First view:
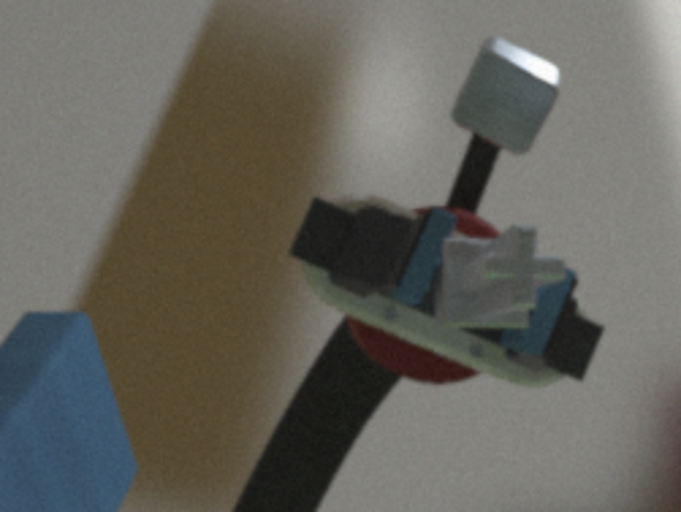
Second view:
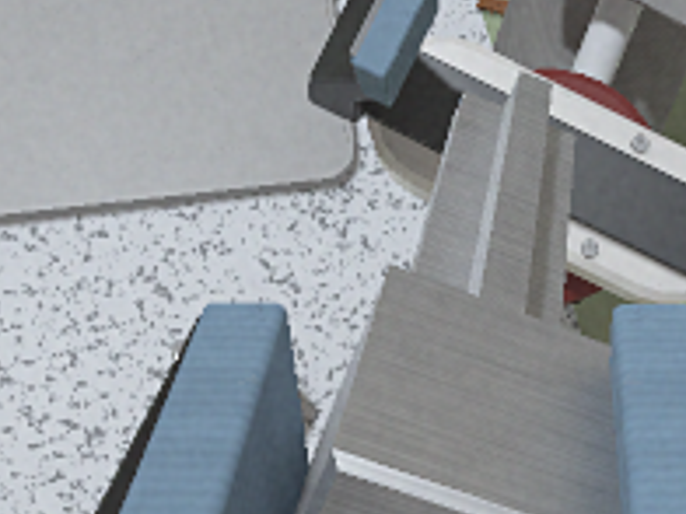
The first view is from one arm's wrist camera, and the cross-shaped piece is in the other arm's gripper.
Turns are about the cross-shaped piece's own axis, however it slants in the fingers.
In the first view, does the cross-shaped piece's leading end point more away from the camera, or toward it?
Toward

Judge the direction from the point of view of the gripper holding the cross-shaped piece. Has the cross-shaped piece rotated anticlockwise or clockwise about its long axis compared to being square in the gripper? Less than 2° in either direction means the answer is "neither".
Clockwise
